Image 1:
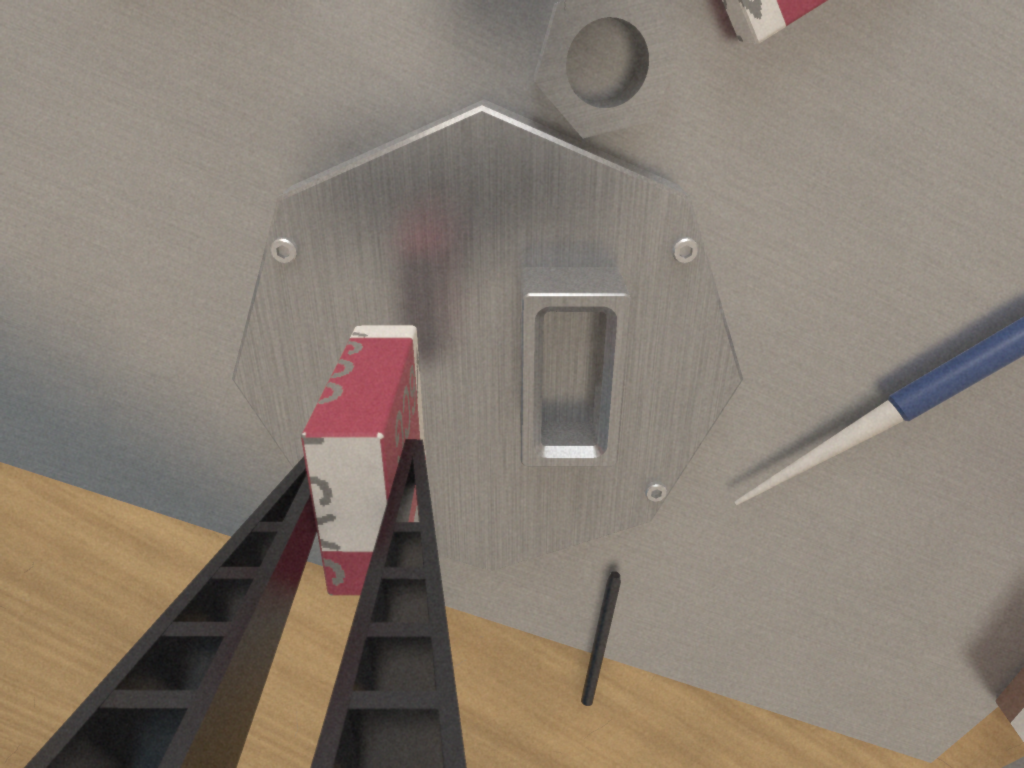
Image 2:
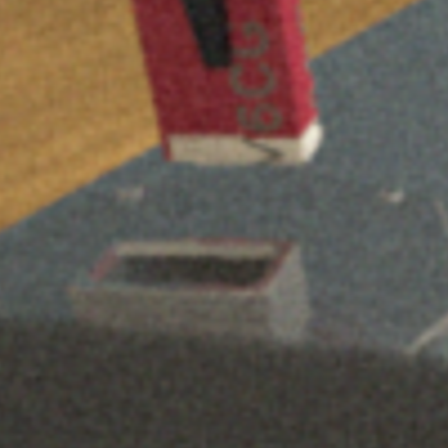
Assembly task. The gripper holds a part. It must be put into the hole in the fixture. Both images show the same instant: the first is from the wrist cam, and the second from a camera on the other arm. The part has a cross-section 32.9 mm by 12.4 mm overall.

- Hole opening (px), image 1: (572, 386)
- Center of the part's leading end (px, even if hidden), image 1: (392, 396)
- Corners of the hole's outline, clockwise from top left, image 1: (544, 315), (608, 315), (598, 450), (541, 450)
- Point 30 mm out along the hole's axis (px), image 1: (585, 465)
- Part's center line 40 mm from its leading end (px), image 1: (353, 518)
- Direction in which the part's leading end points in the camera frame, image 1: [0.00, -0.47, 0.88]
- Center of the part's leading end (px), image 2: (243, 151)
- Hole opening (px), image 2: (183, 263)
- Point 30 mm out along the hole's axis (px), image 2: (154, 127)
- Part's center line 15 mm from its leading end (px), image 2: (231, 87)
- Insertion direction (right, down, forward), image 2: [0.10, 0.82, 0.57]
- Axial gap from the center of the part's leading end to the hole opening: 6.7 mm
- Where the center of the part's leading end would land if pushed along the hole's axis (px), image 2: (248, 178)
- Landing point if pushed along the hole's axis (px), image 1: (397, 381)
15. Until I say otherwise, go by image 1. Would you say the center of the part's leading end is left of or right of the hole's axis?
Left
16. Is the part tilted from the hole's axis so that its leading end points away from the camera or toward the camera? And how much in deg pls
0°
